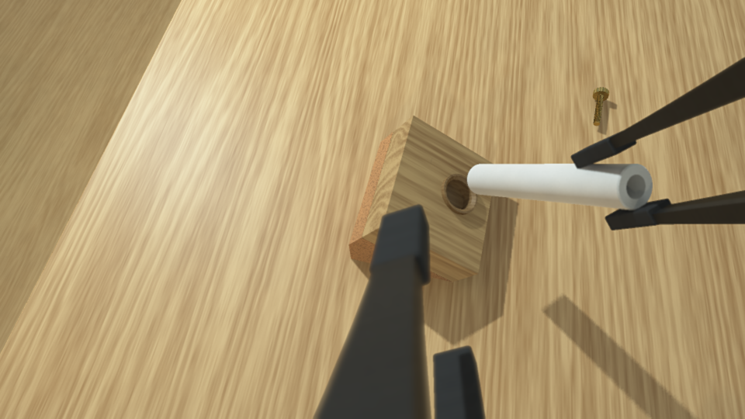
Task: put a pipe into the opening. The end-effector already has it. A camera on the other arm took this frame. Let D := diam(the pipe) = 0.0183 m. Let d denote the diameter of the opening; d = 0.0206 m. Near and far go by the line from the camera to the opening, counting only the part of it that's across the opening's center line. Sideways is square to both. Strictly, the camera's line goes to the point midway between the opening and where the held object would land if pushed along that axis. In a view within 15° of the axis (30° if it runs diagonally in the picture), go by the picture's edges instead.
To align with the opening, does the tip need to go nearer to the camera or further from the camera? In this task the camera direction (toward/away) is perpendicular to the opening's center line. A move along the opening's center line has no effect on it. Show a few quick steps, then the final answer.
Tip at (480, 179), opening at (461, 193)
Gap along the axis ≈ 25.7 mm
Pushed straight in, it lands at (454, 193)
Its miss has a component of 6.1 px nearer to the camera
Scale that way ≈ 1.13 px/mm
Offset = 6.1 / 1.13 = 5.4 mm
So: Further
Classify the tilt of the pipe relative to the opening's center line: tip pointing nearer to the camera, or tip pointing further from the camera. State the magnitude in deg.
Further, 19 degrees
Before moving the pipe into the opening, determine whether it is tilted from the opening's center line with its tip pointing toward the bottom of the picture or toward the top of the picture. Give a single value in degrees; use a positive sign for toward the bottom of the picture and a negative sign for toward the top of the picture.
-16
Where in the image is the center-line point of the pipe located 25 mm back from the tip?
(504, 180)
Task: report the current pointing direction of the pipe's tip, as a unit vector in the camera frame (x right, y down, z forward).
[-0.34, -0.08, 0.94]
